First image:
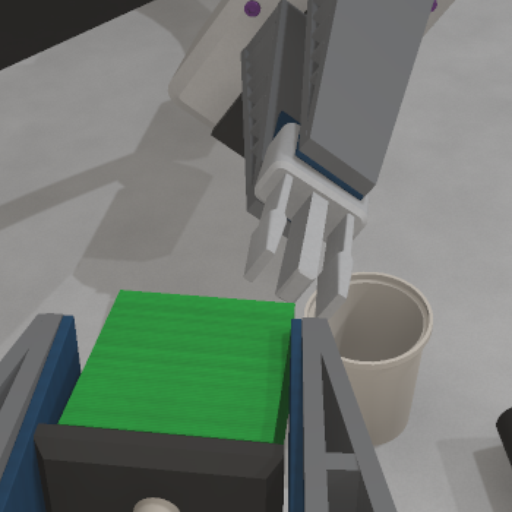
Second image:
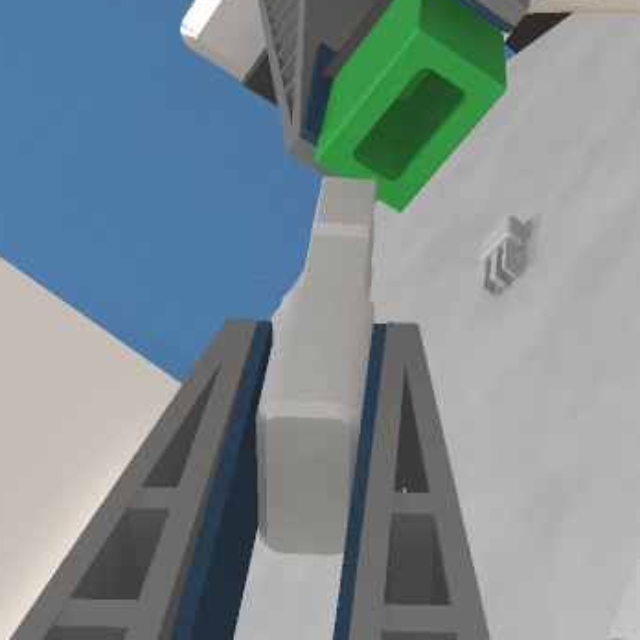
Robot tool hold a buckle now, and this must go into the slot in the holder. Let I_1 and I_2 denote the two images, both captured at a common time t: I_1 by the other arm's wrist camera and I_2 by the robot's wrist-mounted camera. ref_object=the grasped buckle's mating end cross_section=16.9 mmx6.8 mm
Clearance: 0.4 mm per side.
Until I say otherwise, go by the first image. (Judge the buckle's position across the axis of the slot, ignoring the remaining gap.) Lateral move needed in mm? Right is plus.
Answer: -11 mm

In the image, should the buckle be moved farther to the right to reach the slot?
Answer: No

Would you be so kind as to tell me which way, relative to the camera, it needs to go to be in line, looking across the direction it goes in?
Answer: Away from the camera

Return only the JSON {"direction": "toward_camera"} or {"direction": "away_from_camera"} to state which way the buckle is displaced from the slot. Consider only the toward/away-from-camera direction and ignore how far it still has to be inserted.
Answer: {"direction": "toward_camera"}

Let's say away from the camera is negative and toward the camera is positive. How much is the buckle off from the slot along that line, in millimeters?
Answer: +3 mm
